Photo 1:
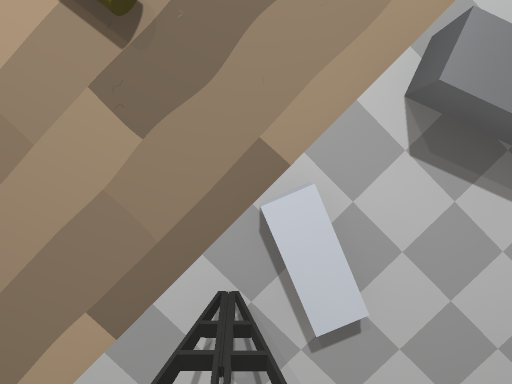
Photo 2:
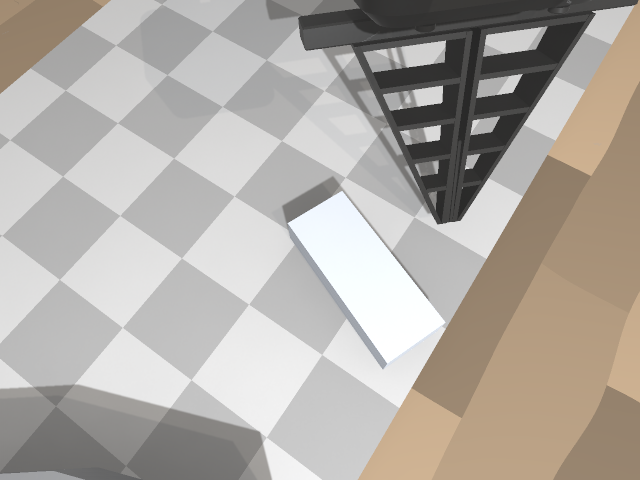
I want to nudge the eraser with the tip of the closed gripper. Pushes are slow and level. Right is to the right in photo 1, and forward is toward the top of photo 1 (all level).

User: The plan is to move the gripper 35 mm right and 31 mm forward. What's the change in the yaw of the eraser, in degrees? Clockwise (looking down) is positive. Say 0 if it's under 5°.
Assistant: 26
